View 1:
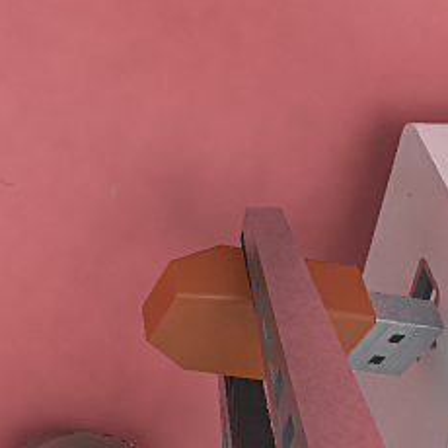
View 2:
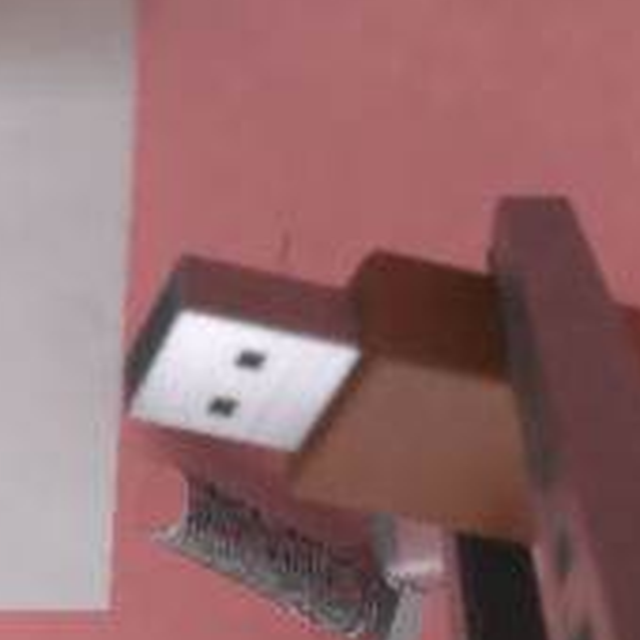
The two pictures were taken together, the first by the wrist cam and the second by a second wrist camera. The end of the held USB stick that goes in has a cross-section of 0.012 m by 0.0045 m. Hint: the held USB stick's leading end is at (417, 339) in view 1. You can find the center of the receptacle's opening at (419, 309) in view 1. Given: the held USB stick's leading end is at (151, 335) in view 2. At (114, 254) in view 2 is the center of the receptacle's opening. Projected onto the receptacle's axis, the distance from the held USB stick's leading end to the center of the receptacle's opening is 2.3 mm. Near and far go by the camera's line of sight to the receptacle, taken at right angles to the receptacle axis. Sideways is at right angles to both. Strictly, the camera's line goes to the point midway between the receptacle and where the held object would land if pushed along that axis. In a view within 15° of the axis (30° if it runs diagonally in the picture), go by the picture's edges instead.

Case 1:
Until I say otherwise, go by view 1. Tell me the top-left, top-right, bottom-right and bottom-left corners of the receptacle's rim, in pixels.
(423, 264), (436, 293), (416, 354), (404, 324)

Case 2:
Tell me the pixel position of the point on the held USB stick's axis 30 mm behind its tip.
(217, 310)

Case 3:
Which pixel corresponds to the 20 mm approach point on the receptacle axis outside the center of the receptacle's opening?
(280, 308)

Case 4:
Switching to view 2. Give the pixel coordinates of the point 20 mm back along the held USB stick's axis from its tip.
(442, 397)

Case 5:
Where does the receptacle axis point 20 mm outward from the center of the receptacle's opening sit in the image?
(417, 257)

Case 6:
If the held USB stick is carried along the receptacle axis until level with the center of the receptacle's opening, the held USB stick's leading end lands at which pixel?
(114, 334)

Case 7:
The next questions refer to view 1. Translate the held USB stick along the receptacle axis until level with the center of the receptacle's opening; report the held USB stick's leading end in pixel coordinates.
(434, 339)

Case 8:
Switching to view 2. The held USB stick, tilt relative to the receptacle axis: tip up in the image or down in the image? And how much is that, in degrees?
Up, 11°

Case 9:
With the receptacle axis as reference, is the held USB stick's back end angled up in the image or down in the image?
Down

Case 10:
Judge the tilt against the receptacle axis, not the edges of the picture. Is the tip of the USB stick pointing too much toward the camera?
Yes

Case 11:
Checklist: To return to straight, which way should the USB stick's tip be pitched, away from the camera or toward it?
The tip should be pitched 12° away from the camera.

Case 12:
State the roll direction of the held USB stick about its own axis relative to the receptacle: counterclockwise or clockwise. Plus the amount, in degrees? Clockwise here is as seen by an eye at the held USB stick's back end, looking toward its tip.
Clockwise, 6°

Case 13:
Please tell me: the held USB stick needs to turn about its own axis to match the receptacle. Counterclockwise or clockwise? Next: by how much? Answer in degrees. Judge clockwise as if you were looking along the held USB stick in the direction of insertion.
Counterclockwise, 6°

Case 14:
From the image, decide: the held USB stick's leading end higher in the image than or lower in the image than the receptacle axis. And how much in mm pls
Lower, 5.0 mm

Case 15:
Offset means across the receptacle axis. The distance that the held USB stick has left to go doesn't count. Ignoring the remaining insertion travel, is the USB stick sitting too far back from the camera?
No.

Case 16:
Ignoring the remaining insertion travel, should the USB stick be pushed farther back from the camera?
Yes.
